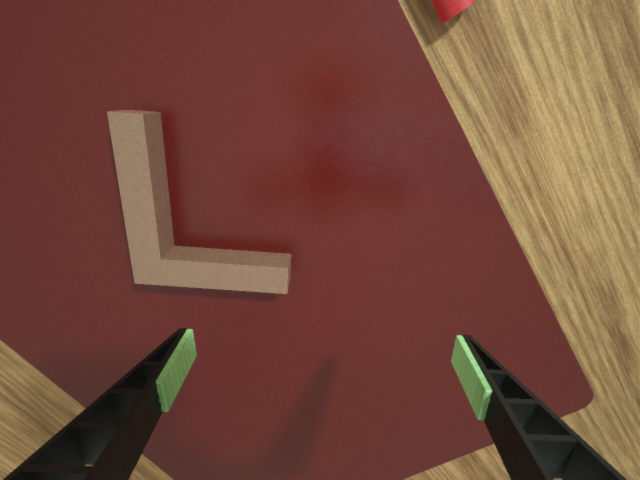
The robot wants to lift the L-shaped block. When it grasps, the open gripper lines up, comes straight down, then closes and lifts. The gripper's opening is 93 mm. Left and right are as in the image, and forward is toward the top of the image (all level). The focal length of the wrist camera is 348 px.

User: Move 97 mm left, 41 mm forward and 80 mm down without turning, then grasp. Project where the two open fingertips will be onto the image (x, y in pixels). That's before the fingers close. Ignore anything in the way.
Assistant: [56, 178] and [230, 181]

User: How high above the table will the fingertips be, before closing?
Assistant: 6 mm

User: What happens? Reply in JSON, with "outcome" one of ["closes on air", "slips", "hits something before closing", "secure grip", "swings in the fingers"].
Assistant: {"outcome": "secure grip"}
